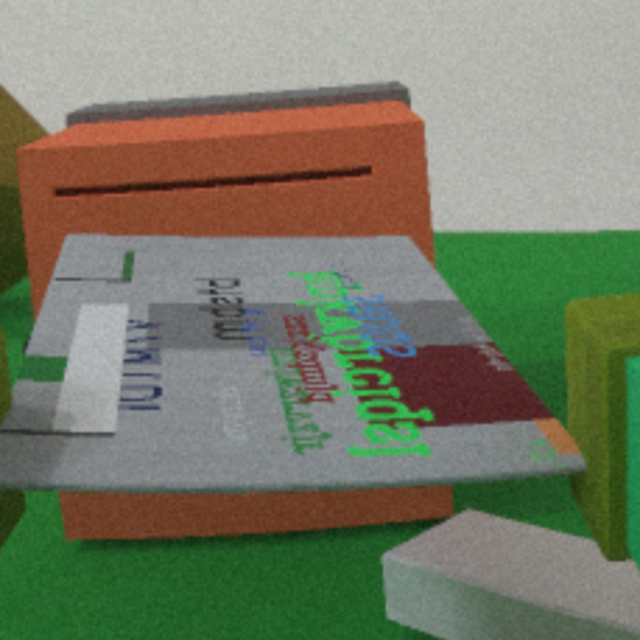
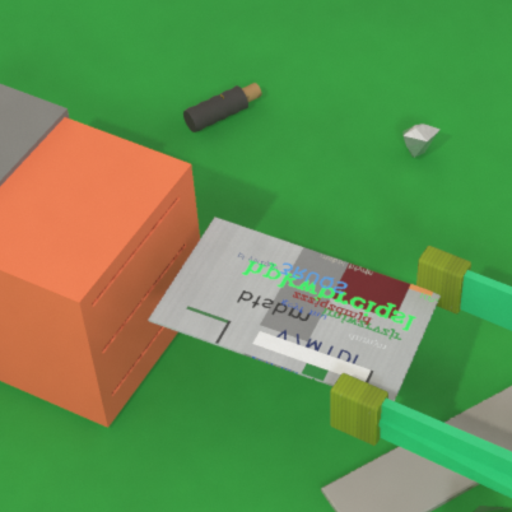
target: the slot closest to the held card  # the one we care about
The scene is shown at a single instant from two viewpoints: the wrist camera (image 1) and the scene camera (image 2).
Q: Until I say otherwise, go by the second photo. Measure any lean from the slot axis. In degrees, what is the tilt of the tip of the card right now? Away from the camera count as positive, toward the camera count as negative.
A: -7°

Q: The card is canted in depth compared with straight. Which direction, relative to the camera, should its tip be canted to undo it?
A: Away from the camera

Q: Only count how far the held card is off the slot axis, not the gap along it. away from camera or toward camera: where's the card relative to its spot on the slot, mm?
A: away from camera, 9 mm

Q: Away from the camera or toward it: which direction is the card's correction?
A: Toward the camera.

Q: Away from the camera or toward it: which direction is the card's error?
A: Away from the camera.

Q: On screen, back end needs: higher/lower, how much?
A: Lower, 2°

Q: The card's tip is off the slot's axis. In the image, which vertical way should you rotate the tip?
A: Up
